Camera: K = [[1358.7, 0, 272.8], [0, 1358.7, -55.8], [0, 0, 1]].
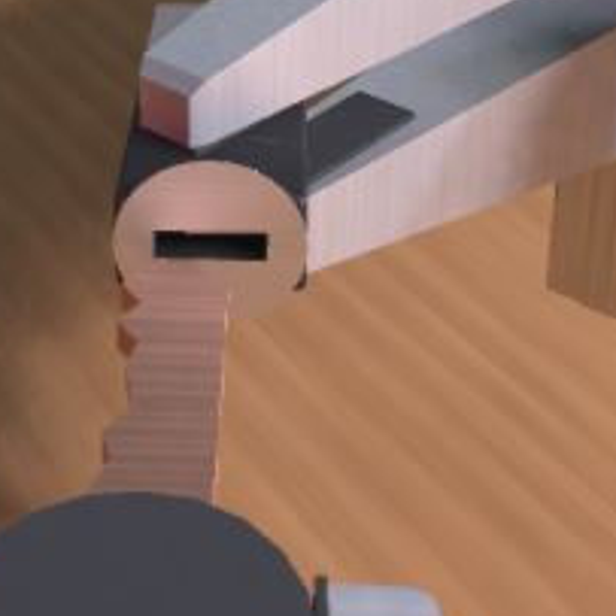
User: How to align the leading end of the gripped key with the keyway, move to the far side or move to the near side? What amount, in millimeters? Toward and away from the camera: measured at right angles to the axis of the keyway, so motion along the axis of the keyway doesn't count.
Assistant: near side, 1.5 mm

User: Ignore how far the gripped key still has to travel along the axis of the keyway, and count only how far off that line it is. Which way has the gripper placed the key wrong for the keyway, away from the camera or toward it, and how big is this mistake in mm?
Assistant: Away from the camera, 1.5 mm.

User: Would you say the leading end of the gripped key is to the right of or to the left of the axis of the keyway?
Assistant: left

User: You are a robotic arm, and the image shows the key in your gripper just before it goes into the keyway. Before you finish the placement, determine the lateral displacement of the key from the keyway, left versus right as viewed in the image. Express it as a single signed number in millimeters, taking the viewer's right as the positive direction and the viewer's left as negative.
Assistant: -2.4 mm

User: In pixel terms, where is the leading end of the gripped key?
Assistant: [174, 271]

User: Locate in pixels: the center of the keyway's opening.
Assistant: [210, 245]

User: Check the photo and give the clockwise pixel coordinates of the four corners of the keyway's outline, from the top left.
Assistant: [153, 230], [268, 232], [267, 260], [153, 258]

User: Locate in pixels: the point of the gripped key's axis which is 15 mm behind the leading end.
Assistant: [154, 418]

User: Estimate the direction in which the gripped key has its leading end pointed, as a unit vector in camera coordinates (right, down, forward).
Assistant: [0.01, -0.37, 0.93]

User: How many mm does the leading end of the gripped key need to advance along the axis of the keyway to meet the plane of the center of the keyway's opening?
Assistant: 1.5 mm

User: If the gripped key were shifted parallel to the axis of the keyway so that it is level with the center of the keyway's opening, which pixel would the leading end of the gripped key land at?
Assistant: [175, 259]

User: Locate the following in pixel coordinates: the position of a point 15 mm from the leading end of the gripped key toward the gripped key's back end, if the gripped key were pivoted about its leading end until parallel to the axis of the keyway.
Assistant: [154, 418]
